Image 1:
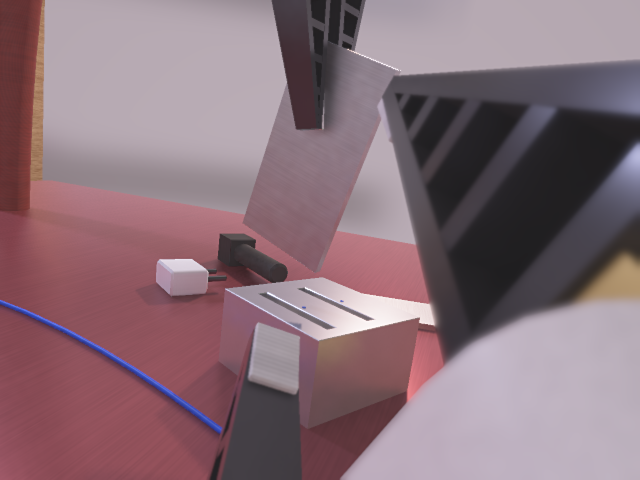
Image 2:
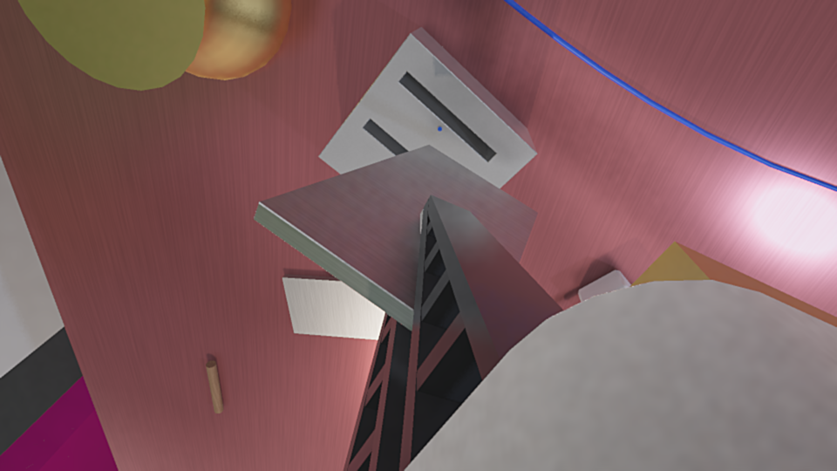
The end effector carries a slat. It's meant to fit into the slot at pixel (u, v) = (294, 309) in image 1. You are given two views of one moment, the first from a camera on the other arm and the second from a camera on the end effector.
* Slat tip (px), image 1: (279, 246)
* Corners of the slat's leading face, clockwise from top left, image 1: (242, 223), (247, 222), (319, 271), (314, 273)
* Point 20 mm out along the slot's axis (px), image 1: (299, 269)
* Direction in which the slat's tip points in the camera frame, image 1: [-0.33, 0.86, 0.39]
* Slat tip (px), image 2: (479, 182)
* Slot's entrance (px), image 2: (449, 118)
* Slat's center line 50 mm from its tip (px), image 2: (441, 215)
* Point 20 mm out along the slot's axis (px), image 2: (446, 131)
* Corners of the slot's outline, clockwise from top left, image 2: (406, 71), (496, 153), (487, 162), (398, 81)
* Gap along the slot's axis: 25.4 mm
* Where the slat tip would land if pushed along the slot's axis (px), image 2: (479, 160)
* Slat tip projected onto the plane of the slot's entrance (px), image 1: (274, 294)
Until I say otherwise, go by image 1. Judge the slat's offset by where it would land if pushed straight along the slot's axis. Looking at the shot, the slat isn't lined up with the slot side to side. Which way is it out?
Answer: Left
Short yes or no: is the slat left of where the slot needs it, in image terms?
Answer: Yes
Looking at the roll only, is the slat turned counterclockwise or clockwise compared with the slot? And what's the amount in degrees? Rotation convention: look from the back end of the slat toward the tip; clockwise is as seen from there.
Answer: Counterclockwise, 15°
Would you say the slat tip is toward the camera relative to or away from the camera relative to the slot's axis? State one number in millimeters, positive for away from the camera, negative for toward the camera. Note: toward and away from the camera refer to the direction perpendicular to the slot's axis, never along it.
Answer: 20.2
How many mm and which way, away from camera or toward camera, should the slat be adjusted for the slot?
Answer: 20.2 mm toward the camera.
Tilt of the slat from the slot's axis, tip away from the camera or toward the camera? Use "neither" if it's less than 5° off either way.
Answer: Away
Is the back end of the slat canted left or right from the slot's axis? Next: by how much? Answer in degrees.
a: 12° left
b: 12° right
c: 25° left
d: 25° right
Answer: b
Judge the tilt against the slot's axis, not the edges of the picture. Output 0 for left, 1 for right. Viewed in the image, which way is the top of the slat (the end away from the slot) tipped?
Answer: 1
